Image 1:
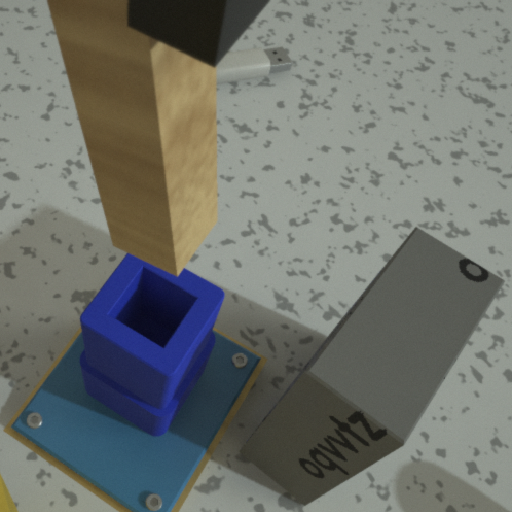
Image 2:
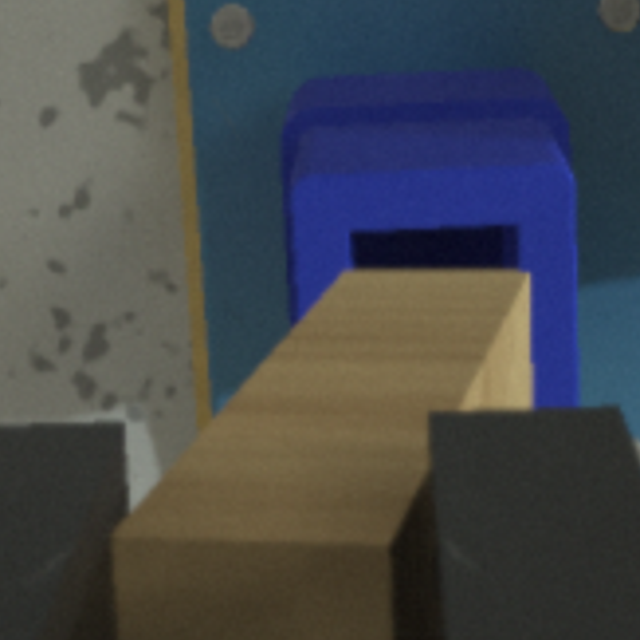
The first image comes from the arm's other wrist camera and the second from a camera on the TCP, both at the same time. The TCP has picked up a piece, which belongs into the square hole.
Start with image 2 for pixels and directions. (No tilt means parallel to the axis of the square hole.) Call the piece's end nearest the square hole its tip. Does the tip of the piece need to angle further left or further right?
Further left

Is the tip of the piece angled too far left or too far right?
Too far right

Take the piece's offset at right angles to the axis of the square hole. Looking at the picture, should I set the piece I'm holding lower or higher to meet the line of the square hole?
lower

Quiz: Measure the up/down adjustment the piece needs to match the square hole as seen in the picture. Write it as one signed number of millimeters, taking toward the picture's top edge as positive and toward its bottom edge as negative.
-2.5 mm
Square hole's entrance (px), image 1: [153, 305]
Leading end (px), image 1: [165, 233]
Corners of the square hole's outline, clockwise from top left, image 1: [143, 266], [197, 297], [163, 347], [108, 314]
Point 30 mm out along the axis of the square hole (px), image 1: [160, 240]
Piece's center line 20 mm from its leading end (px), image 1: [155, 160]
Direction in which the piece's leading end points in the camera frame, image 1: [0.15, 0.50, 0.85]
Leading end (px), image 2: [438, 362]
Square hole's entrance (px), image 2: [436, 311]
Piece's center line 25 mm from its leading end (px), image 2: [385, 453]
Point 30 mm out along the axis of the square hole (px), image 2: [446, 398]
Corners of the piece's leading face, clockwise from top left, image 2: [344, 270], [529, 271], [532, 453], [351, 449]
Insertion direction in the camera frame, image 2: [0.00, -0.28, 0.96]
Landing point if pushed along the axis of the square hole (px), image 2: [430, 284]
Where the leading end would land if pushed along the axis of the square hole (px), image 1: [157, 296]
